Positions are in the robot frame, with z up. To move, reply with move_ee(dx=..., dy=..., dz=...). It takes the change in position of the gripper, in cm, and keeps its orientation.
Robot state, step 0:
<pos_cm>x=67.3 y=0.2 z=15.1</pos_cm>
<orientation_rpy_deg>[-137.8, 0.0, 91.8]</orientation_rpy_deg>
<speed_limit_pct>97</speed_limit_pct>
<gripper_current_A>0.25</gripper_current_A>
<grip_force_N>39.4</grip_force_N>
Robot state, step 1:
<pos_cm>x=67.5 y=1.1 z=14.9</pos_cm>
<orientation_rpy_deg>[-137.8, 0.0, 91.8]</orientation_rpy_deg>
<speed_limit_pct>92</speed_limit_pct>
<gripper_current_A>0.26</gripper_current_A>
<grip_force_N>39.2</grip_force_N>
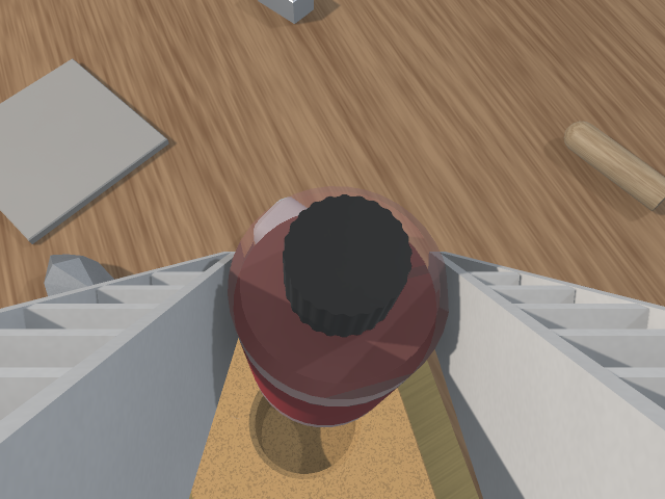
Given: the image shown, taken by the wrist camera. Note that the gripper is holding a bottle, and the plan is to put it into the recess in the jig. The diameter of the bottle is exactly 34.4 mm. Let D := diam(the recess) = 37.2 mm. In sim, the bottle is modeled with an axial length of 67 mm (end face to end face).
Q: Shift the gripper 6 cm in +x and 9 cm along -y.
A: move_ee(dx=6.0, dy=-9.0, dz=0.0)

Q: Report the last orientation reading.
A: [-137.8, 0.0, 91.8]
